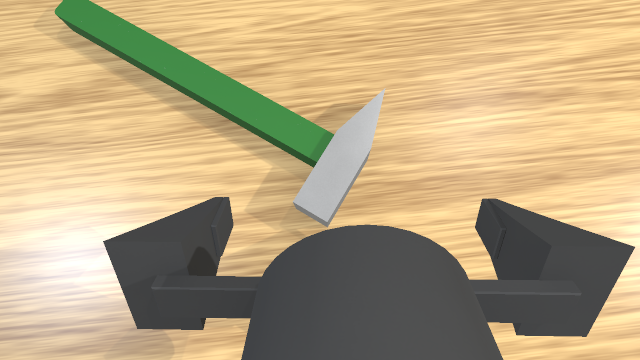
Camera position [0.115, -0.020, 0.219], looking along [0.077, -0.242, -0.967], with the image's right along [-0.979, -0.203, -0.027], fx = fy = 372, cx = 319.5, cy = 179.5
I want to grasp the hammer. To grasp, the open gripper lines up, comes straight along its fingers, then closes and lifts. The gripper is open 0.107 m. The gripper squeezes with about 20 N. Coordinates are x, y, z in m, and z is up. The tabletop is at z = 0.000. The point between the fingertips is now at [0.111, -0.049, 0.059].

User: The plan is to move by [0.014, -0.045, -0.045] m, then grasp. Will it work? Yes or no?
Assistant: No

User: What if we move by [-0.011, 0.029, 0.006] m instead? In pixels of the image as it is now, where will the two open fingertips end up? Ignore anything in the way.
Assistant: [236, 284] and [505, 288]

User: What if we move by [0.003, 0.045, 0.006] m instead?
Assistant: [190, 317] and [463, 322]

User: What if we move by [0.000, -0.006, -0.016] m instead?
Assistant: [243, 205] and [466, 206]
